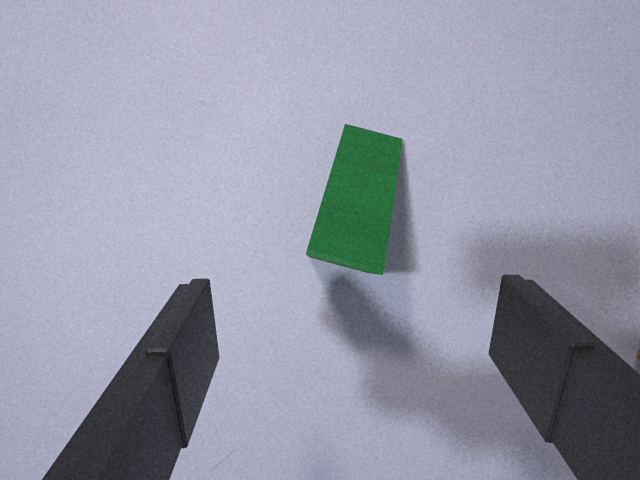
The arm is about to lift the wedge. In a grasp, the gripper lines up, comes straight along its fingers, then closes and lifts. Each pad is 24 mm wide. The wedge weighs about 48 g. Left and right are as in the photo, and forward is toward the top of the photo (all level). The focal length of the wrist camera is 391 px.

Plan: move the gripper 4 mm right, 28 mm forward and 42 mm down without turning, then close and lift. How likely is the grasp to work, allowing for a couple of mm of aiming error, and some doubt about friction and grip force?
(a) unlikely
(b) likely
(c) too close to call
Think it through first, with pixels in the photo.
Open fingertips: (254, 234) and (454, 231)
Their height above the table: 40 mm
Way in: clear.
The fingers overlap it by 15 mm from their tips.
Width at the pads: 31 mm
Once gripped, the pads press on it about 5° from head-on.
Weight: about 48 g
Center of mass: (353, 213)
The pads can hold that.
Answer: b
